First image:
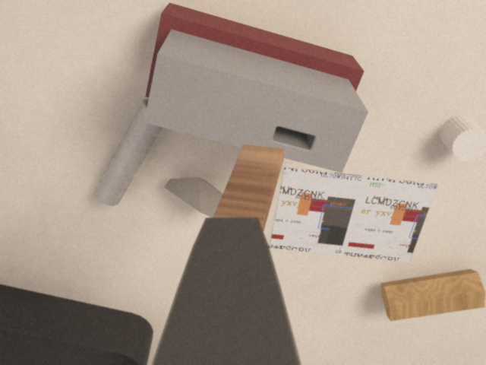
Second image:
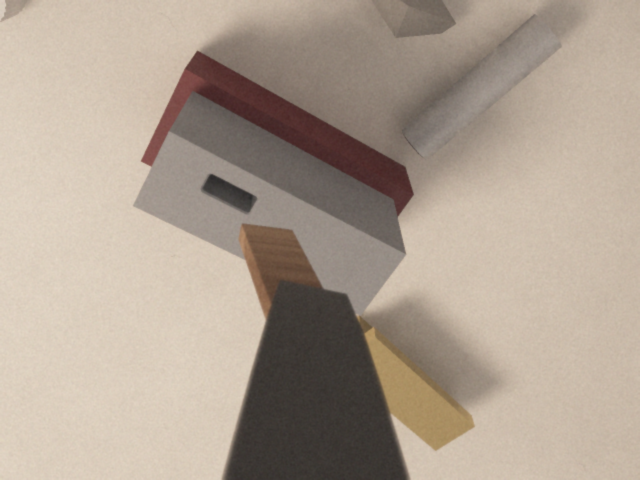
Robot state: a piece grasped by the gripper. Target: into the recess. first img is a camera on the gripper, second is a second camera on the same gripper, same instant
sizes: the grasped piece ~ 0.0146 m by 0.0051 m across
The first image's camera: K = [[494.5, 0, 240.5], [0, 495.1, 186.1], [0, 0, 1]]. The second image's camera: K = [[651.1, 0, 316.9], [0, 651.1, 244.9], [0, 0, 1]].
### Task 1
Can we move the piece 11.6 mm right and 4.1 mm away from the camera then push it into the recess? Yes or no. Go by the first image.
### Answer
No. Swing the piece's tail end 14° right and 5° towards the camera, pivoting on its tip. Turn it 16° clockwise, as seen from its tail end. Then make that move, and guide it straight in.
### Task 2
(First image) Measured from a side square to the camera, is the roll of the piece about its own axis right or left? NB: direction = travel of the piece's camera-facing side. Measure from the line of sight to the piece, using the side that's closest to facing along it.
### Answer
Left
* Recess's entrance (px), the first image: (293, 138)
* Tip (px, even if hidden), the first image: (263, 151)
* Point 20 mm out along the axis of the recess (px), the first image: (299, 162)
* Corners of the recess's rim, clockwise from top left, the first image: (276, 126), (315, 136), (310, 150), (271, 140)
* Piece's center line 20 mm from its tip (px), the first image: (252, 185)
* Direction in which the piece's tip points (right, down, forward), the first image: [0.22, -0.59, 0.78]
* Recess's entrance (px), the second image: (229, 194)
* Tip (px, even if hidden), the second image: (265, 234)
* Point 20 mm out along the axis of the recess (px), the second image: (221, 226)
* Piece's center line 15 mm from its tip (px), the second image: (275, 257)
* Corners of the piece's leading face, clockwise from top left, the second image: (242, 224), (290, 230), (287, 244), (239, 238)
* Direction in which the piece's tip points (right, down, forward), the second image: [-0.24, -0.42, 0.88]
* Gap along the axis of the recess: 15.5 mm
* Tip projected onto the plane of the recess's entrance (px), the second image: (269, 209)
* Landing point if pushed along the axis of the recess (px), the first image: (261, 134)
